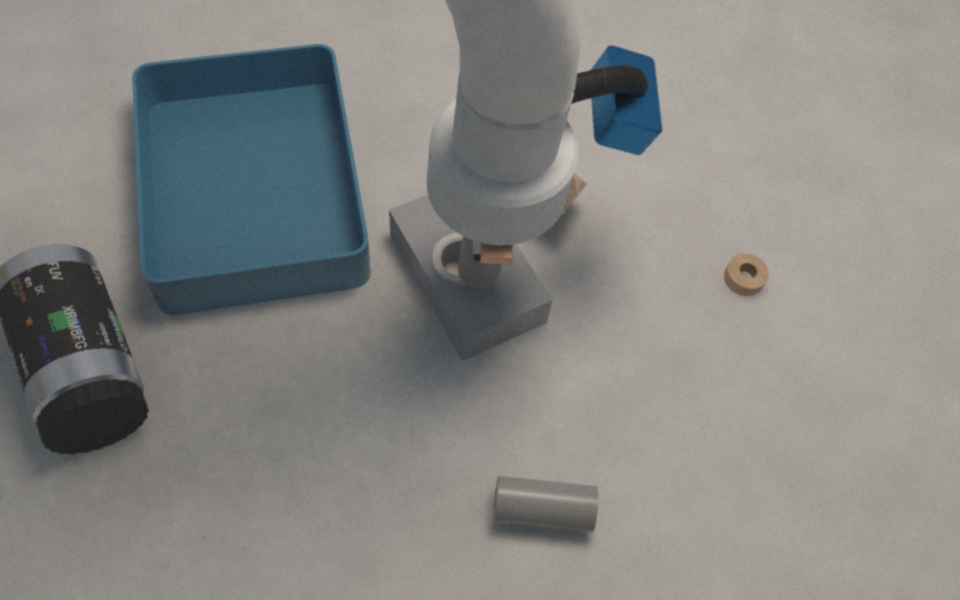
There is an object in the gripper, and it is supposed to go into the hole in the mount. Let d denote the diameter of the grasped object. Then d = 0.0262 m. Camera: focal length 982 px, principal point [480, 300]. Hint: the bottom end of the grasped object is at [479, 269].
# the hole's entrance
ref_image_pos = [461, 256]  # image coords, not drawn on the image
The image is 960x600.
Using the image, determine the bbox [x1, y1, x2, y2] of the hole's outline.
[441, 239, 482, 274]
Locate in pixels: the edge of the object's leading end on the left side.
[457, 267]
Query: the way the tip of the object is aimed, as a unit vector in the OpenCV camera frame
[-0.10, 0.48, 0.87]
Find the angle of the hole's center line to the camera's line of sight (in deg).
32
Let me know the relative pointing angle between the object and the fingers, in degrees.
0
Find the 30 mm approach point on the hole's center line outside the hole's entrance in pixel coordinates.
[463, 230]
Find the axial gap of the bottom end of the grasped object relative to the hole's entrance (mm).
9.9
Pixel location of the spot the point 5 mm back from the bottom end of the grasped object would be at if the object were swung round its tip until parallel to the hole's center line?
[479, 265]
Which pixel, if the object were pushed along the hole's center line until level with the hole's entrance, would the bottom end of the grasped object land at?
[478, 278]
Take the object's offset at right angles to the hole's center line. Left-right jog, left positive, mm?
11.3 mm
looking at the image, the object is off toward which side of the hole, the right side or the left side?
the right side
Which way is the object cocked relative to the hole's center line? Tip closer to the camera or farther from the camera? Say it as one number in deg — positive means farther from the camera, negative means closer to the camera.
+1
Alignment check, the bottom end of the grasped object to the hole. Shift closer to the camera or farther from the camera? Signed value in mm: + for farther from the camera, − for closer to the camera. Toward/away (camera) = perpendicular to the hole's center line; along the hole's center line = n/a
+14.4
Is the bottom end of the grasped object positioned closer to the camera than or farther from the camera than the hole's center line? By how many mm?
14.4 mm closer
